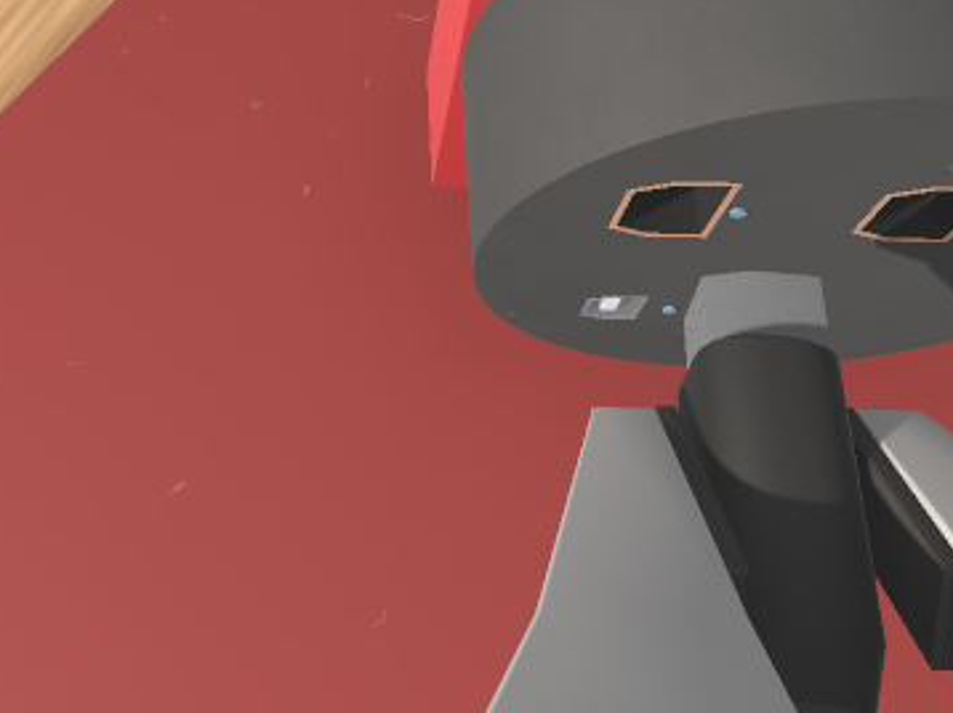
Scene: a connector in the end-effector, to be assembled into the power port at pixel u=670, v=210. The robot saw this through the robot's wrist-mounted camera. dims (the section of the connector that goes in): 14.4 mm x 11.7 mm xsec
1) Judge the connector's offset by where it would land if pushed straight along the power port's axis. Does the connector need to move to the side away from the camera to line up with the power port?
Yes
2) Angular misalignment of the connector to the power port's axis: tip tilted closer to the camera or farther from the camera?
Farther
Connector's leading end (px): [746, 302]
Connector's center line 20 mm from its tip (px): [766, 478]
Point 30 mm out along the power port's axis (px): [706, 441]
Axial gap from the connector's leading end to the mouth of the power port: 19 mm
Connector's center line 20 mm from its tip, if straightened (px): [780, 487]
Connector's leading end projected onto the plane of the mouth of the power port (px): [718, 151]
